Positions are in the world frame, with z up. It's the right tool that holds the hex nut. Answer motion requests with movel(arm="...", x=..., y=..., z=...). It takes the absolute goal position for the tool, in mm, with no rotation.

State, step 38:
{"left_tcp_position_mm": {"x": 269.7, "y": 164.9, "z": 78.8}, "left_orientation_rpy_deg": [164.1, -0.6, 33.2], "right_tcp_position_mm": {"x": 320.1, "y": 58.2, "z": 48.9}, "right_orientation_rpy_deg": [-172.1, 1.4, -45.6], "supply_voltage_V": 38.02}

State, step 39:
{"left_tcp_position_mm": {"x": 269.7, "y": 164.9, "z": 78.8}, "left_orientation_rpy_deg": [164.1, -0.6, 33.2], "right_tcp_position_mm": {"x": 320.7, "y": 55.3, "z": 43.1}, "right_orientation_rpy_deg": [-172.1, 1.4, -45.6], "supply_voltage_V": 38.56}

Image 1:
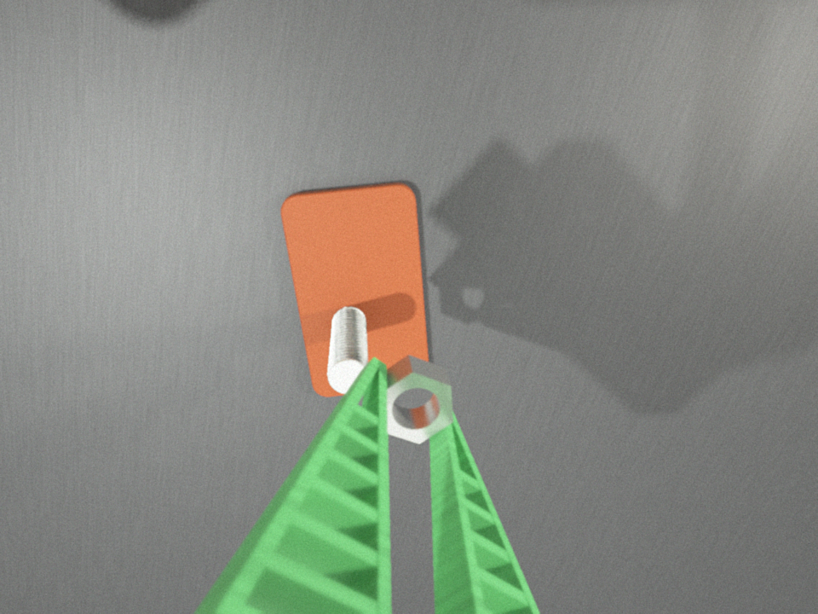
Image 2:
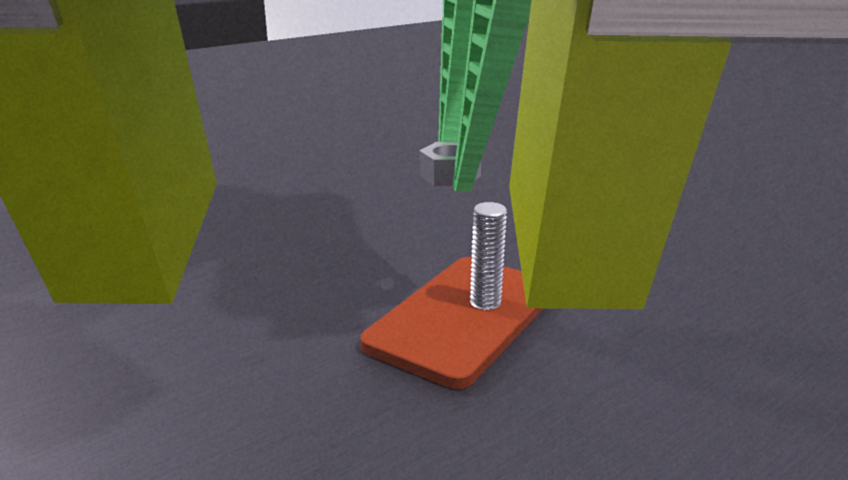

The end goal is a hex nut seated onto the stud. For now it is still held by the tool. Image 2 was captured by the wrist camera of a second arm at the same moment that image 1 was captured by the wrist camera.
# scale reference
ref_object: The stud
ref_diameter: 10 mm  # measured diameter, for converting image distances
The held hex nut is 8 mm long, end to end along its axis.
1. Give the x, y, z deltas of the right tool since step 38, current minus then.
{"x": 0.6, "y": -2.9, "z": -5.8}
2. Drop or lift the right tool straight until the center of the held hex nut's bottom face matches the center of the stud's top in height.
movel(arm="right", x=320.7, y=55.3, z=36.8)
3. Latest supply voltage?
38.56 V
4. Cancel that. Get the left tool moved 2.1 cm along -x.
movel(arm="left", x=248.7, y=164.9, z=78.8)
